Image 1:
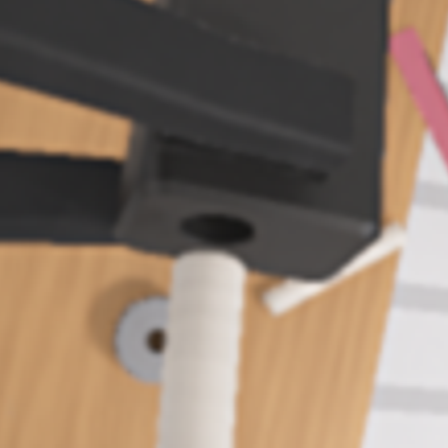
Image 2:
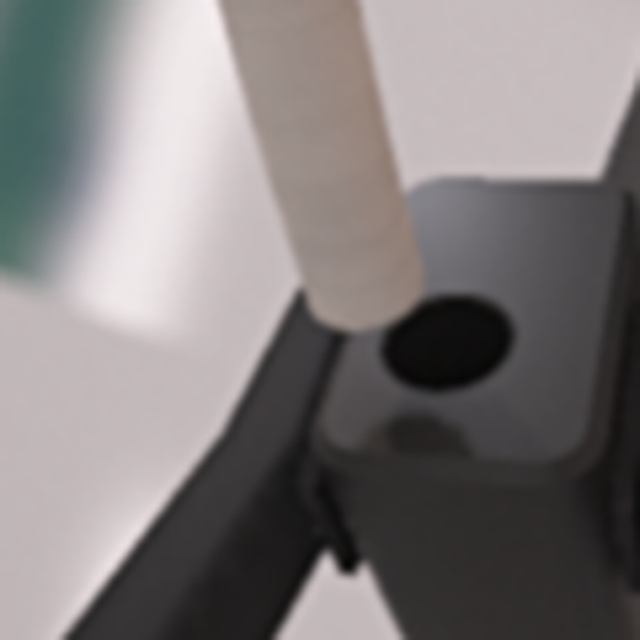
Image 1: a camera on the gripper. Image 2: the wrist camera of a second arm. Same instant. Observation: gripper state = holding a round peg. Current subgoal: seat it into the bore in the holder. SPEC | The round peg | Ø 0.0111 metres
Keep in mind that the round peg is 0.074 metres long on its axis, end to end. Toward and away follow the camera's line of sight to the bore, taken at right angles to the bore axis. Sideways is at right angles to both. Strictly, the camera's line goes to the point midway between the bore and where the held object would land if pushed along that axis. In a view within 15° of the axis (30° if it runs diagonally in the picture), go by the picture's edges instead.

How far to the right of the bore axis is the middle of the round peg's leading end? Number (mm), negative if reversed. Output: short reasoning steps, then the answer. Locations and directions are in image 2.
Leading end at (368, 293), bore at (447, 341)
Gap along the axis ≈ 8.1 mm
Pushed straight in, it lands at (387, 355)
Its miss has a component of 61.4 px to the left
Scale that way ≈ 10.33 px/mm
Offset = 61.4 / 10.33 = 5.9 mm
So: -5.9
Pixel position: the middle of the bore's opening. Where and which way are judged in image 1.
(217, 231)
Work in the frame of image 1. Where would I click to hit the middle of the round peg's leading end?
(209, 262)
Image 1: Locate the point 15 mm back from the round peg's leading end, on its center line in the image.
(201, 354)
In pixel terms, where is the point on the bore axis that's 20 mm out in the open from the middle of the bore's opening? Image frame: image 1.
(207, 347)
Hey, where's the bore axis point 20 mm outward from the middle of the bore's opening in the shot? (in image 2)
(405, 177)
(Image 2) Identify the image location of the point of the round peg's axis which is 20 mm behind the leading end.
(317, 114)
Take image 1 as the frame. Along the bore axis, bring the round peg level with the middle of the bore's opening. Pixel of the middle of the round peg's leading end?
(214, 215)
